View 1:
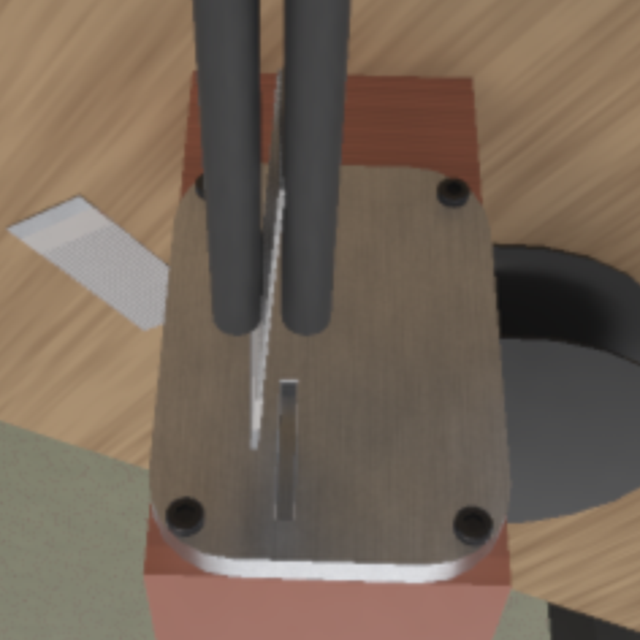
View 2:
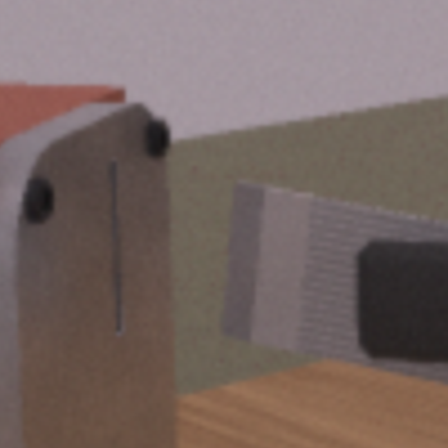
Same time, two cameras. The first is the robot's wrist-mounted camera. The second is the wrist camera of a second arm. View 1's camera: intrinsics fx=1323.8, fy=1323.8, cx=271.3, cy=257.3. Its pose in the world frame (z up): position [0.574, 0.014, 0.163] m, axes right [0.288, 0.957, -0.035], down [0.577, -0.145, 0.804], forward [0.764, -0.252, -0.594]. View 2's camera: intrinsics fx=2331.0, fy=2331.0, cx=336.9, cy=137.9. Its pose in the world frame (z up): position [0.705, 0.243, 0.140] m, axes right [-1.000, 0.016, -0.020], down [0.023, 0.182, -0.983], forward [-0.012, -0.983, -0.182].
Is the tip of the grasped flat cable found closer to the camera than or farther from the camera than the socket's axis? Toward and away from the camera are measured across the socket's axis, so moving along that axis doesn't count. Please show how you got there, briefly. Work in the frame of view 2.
View 2: tip at (228,258), socket at (117,247)
View 1: tip at (254,387), socket at (286,447)
Let g be the gap along the axis, d the offset away from view 2's camera, and s the offset downward in view 2
s ≈ 0.7 mm
In view 2 it looks 13.5 mm out along the axis: 0.93 g + 0.36 d = 13.5
In view 1 it looks -4.4 mm across the axis (right is positive): -0.97 d + 0.25 s = -4.4
Solving: g = 12.7 mm, d = 4.7 mm
So: Farther
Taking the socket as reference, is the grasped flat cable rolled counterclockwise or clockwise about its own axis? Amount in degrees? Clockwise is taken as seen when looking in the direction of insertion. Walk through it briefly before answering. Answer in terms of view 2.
Across its tip, its midline runs from (222,334) to (235,181)
Matched to the socket, that would run from (221,335) to (236,180)
So it's rolled about 2° counterclockwise
So: Counterclockwise, 2°
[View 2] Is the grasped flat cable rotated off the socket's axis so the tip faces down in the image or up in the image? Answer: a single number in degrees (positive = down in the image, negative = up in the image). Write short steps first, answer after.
Tip at (228,258)
10 mm back along its center line: (305,274)
If it were straight, that would be at (307,262)
The difference has a component of 12.2 px down in the image
At about 8.31 px/mm, that's 12.2 / 8.31 = 1.5 mm
Its back end leans asin(1.5 / 10) = 9° that way, so its tip points up in the image
So: -9
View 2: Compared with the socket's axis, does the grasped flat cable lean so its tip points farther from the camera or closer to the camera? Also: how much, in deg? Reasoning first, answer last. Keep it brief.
If it were straight, the grasped flat cable would be seen about 72° from end-on
It's seen about 70° from end-on
Its back end leans 72 - 70 = 2° closer to the camera, so its tip points farther from the camera
So: Farther, 2°
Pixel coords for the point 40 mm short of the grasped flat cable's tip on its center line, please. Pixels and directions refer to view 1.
(277,157)
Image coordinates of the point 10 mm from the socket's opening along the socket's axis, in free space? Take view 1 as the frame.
(287,410)
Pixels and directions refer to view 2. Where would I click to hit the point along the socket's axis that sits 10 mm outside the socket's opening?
(195,251)
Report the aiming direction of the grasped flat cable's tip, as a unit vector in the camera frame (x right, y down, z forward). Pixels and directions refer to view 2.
[-0.93, -0.17, 0.31]
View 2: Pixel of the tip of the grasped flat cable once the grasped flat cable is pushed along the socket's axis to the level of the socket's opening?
(131,254)
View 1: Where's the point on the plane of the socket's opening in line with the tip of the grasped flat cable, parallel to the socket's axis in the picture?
(255,434)
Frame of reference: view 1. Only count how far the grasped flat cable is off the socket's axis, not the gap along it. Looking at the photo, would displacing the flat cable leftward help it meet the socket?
No
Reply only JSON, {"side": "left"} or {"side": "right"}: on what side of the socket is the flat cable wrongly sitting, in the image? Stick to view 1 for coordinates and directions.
{"side": "left"}
